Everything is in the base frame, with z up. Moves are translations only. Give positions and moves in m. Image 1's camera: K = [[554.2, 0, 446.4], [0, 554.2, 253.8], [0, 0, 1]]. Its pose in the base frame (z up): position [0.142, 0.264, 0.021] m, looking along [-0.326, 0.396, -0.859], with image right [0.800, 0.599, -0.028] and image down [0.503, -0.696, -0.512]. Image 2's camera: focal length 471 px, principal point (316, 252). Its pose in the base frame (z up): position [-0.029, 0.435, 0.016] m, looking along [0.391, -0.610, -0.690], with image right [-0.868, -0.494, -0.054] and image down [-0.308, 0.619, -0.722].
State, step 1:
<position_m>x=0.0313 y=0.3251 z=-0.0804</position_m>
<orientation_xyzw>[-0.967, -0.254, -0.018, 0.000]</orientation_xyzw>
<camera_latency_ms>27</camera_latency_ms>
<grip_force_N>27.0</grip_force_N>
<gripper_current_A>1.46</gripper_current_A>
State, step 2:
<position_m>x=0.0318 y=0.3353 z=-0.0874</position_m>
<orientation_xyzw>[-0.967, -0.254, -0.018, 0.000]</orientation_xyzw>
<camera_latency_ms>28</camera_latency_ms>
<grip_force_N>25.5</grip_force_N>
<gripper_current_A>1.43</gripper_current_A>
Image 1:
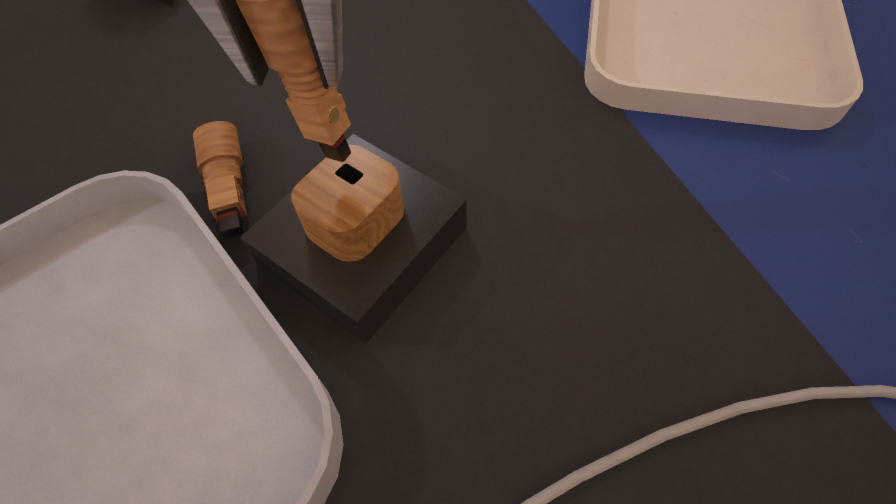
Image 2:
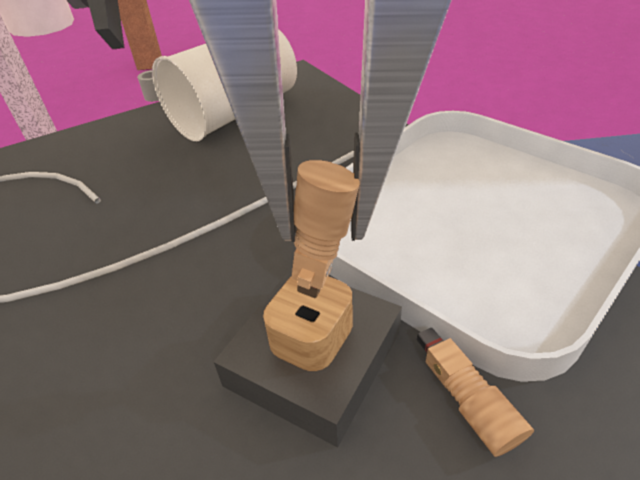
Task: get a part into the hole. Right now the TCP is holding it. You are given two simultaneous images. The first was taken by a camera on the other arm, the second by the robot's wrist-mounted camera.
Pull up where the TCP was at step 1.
x=0.0313 y=0.3251 z=-0.0804
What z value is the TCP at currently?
-0.0874
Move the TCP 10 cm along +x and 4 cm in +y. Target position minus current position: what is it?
x=0.1000 y=0.0400 z=0.0000
